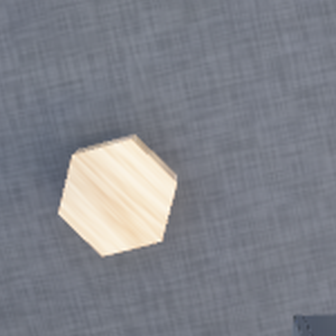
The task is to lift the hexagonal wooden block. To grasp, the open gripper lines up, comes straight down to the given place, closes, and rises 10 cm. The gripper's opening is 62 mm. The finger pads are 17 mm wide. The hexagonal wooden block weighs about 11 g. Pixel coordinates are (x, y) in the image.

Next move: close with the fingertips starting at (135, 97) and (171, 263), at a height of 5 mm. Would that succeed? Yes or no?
Yes
